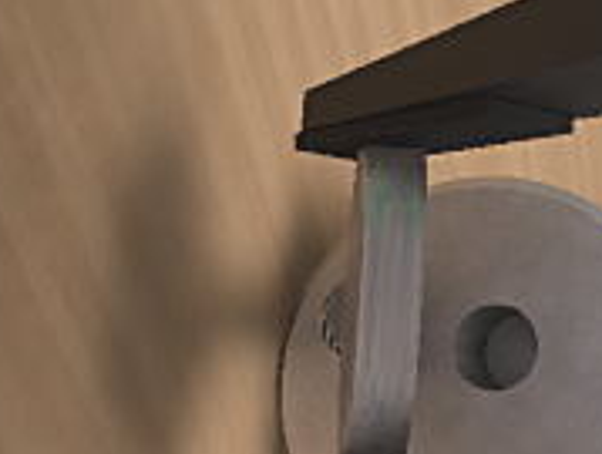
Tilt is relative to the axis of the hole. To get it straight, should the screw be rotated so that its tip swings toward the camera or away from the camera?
Toward the camera
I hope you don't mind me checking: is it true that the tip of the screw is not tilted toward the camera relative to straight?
Yes
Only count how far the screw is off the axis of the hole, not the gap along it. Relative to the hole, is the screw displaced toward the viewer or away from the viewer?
Away from the viewer
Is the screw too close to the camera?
No.
